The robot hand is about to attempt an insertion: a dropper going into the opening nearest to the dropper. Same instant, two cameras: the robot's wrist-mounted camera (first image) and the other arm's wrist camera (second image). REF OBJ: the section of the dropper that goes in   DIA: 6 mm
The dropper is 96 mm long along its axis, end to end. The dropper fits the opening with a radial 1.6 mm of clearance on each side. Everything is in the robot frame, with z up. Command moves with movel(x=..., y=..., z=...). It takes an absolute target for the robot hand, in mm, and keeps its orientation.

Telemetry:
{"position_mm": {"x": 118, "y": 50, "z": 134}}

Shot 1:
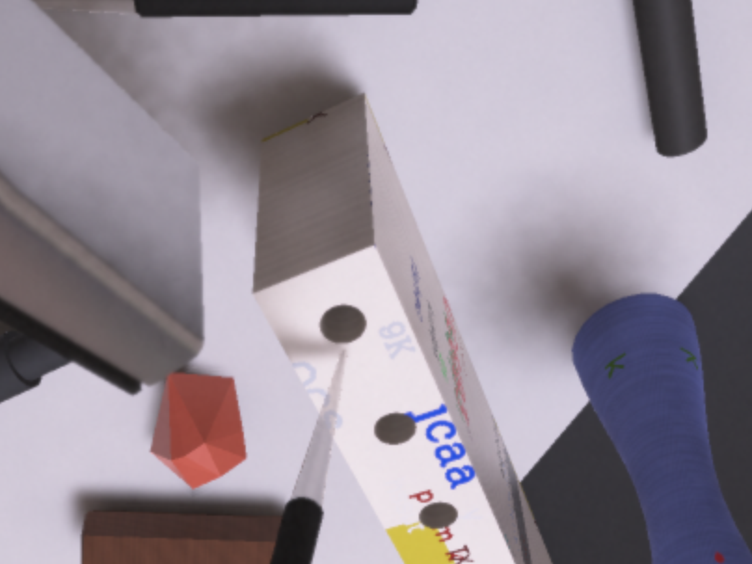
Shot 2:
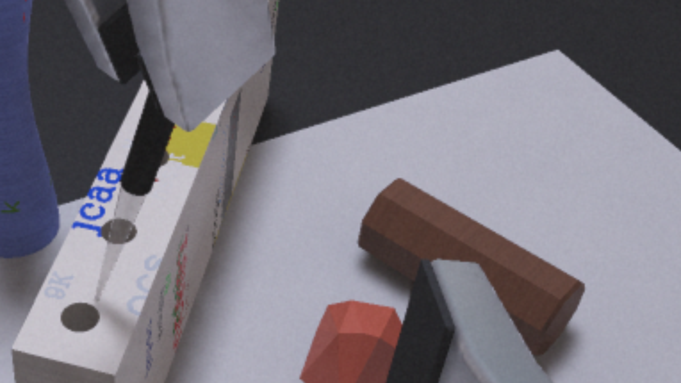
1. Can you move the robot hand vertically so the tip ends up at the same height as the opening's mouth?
movel(x=118, y=50, z=134)
